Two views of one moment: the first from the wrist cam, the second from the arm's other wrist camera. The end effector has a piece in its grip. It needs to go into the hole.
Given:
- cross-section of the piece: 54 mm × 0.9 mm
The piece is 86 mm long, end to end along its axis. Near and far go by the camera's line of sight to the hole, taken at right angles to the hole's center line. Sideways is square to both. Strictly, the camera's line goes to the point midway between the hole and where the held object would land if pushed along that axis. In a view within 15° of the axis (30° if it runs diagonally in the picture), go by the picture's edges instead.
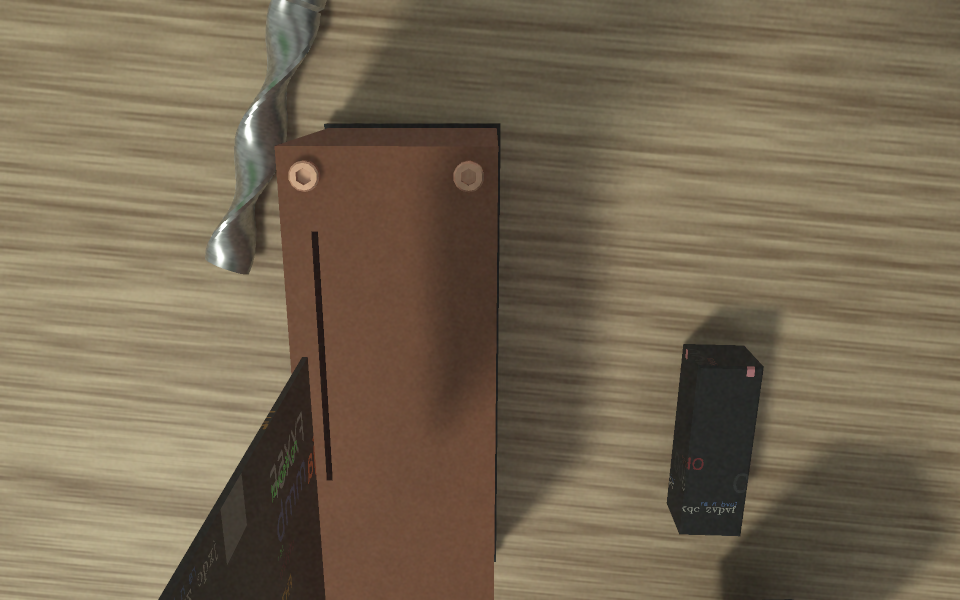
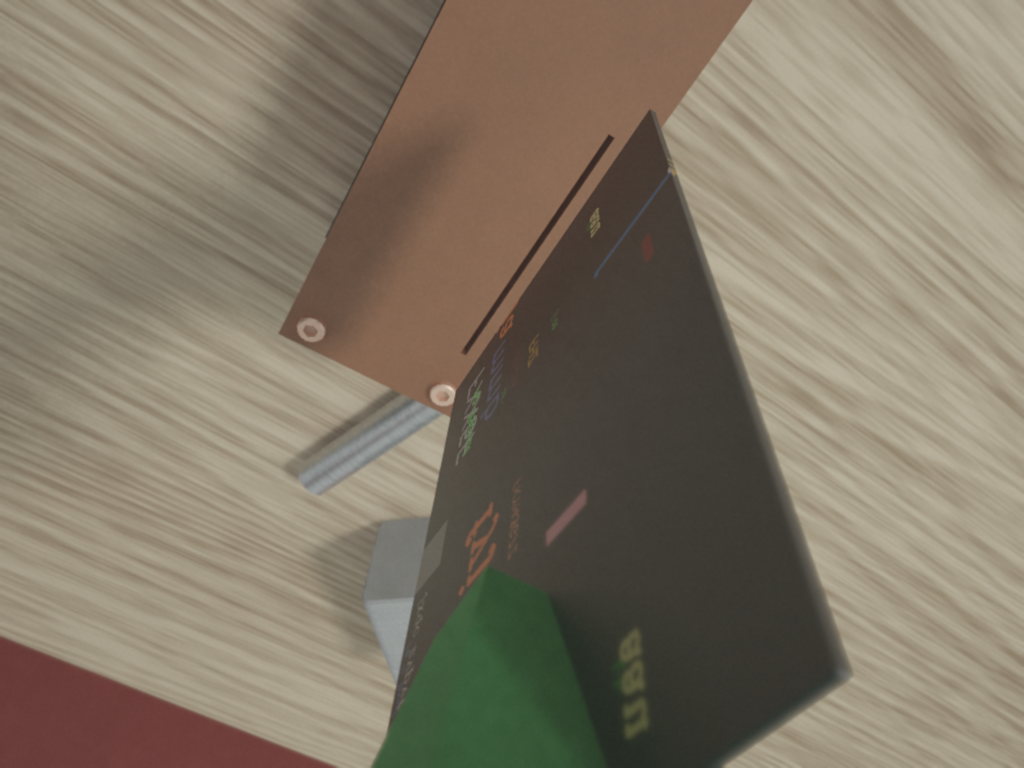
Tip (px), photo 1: (316, 507)
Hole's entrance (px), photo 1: (322, 362)
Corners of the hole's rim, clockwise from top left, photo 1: (311, 236), (318, 236), (332, 476), (326, 476)
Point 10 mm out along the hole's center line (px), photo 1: (311, 381)
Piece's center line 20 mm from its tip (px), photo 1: (289, 584)
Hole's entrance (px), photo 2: (530, 255)
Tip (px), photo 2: (543, 267)
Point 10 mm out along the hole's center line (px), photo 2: (530, 278)
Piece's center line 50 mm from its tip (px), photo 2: (532, 493)
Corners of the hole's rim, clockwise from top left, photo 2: (605, 138), (611, 142), (468, 352), (462, 349)
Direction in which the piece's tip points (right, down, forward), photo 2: [0.06, -0.56, 0.83]
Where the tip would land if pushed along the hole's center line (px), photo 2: (543, 186)
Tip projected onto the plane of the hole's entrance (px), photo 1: (351, 420)

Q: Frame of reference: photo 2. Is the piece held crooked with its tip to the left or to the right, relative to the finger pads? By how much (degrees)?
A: 0°

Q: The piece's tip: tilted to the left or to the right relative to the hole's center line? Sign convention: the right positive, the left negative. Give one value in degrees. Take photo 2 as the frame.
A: +1

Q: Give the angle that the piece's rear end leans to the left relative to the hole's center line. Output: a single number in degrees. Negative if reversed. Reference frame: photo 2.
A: +1

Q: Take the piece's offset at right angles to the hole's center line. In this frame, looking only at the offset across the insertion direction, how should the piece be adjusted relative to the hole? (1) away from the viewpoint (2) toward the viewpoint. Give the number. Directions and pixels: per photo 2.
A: 1

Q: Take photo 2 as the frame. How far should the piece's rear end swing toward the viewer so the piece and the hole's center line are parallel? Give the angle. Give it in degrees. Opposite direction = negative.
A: -1
